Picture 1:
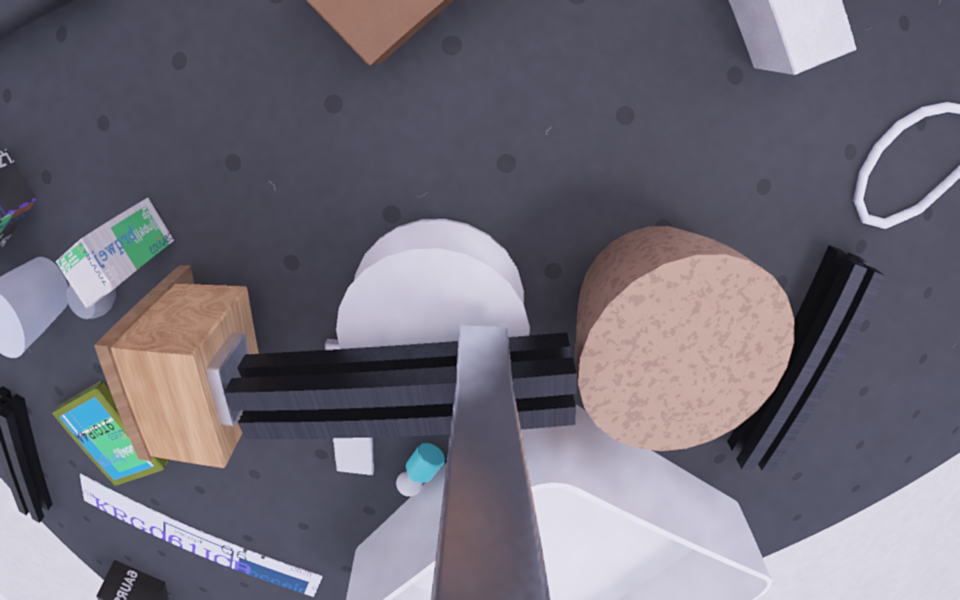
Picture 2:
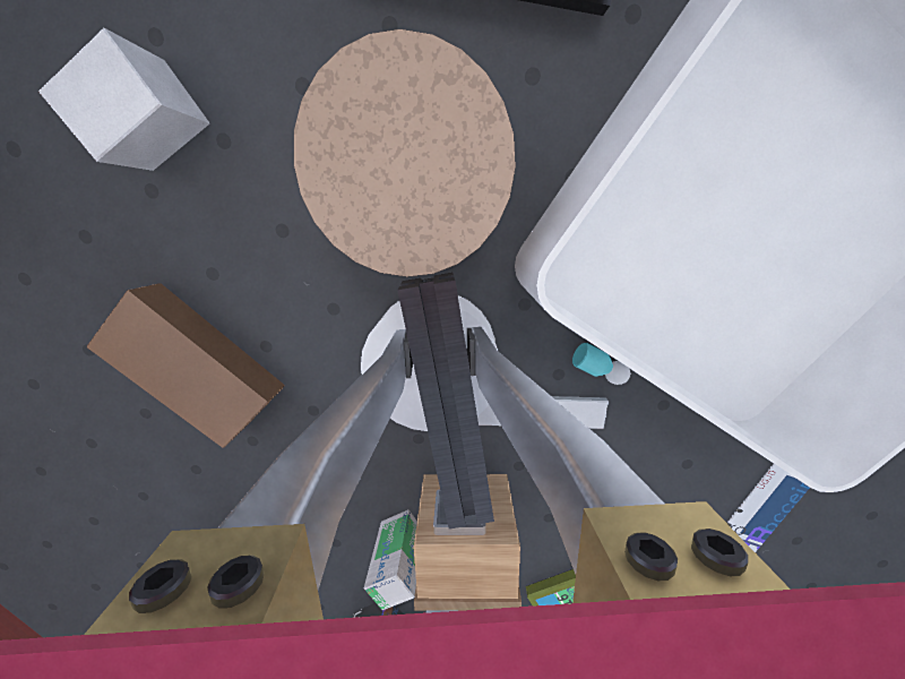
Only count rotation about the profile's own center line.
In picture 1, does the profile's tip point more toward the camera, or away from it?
Away
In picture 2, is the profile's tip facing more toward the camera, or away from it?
Away
